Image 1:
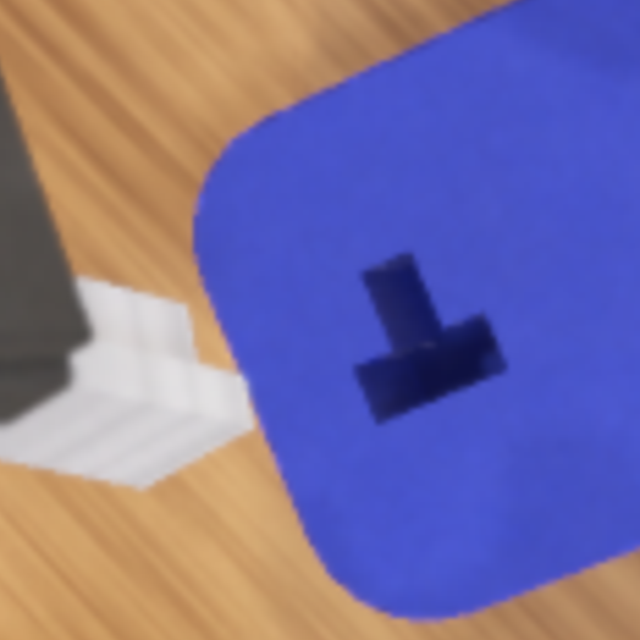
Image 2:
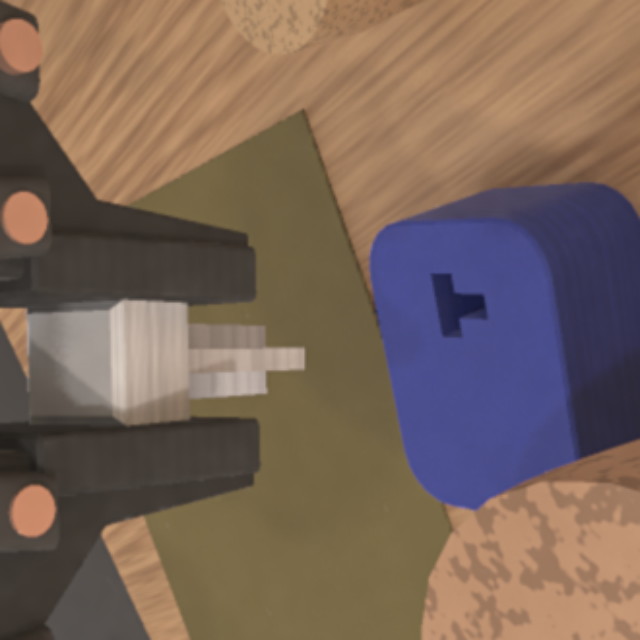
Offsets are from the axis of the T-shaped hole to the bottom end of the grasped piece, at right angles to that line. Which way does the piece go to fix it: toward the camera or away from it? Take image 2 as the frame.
Away from the camera, 1.3 mm.
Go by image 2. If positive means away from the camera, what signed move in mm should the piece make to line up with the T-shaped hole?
+1.3 mm
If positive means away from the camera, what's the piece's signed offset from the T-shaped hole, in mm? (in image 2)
-1.3 mm
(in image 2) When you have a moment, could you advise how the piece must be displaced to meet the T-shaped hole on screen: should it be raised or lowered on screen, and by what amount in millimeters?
Lowered, 3.2 mm
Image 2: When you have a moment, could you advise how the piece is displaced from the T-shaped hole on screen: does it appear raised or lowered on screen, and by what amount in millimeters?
Raised, 3.2 mm
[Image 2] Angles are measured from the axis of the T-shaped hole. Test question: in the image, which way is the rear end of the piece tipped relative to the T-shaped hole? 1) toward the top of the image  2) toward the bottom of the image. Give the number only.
1
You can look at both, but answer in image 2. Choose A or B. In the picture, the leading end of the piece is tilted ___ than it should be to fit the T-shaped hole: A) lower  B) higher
A
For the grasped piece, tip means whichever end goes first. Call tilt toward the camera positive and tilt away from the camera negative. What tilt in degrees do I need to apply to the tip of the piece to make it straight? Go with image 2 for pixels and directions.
+27°
